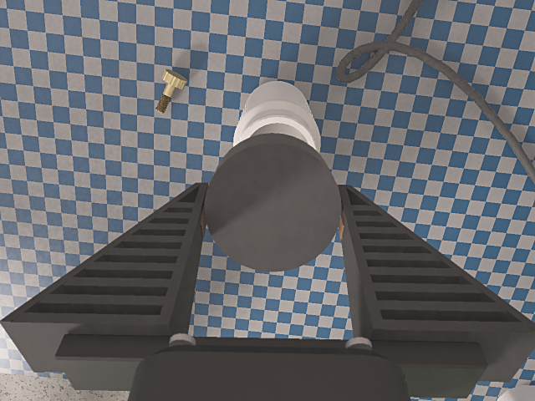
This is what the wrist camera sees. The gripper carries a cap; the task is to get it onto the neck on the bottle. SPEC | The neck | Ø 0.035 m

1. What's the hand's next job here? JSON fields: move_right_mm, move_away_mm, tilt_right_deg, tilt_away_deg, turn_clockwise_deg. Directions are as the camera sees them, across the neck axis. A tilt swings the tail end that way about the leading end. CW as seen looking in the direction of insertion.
{"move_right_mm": 1.7, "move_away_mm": 0.2, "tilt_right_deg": -1, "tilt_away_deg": 4, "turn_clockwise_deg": 0}
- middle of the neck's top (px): [277, 155]
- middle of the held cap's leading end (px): [272, 193]
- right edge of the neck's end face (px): [315, 155]
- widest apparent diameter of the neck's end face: 77 px
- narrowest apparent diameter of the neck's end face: 74 px
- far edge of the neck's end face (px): [276, 191]
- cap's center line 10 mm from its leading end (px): [272, 203]
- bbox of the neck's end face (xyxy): [238, 117, 315, 191]
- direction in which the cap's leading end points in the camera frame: [0.01, -0.32, 0.95]
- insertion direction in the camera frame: [0.02, -0.38, 0.92]
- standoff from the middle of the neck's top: 44.7 mm
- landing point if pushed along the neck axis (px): [273, 155]
